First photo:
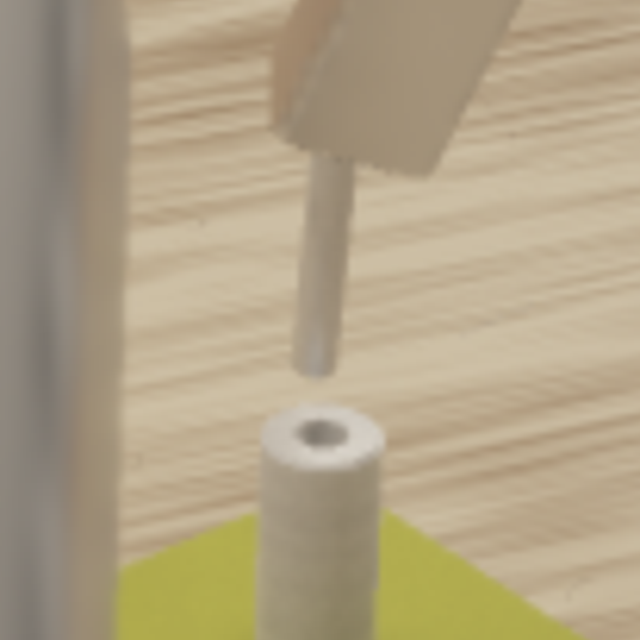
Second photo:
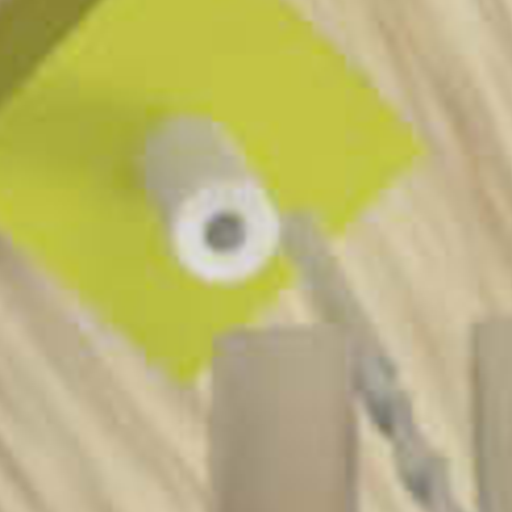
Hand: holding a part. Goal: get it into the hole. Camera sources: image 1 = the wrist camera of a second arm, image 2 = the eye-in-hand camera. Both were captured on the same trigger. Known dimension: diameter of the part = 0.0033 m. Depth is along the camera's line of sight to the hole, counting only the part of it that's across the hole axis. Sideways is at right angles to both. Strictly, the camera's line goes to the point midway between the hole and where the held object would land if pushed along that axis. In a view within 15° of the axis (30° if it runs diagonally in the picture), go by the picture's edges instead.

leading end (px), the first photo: (312, 370)
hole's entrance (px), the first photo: (322, 433)
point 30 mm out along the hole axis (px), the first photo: (337, 41)
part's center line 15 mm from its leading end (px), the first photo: (331, 181)
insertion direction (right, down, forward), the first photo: [-0.01, 0.90, 0.43]
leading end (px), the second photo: (295, 225)
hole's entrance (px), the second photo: (224, 234)
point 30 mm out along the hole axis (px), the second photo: (315, 401)
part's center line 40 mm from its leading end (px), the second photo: (438, 495)
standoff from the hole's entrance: 2 mm
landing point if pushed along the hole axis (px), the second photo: (290, 217)
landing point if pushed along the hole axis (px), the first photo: (312, 392)
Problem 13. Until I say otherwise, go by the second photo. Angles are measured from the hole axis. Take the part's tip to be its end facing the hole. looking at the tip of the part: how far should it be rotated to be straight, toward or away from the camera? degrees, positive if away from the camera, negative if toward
+2.4°
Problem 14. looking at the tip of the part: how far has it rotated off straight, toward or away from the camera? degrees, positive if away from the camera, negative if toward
-2.4°
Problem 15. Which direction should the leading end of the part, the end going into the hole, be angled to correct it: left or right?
left
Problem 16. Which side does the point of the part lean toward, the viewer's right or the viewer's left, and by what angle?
The viewer's right, 2.0°
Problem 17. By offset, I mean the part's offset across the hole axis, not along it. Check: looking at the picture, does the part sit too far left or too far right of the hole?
Too far right
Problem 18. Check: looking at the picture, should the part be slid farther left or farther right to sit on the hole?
Farther left
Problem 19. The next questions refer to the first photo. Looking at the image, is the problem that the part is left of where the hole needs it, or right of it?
It's left of it.
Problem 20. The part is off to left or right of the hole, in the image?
Left
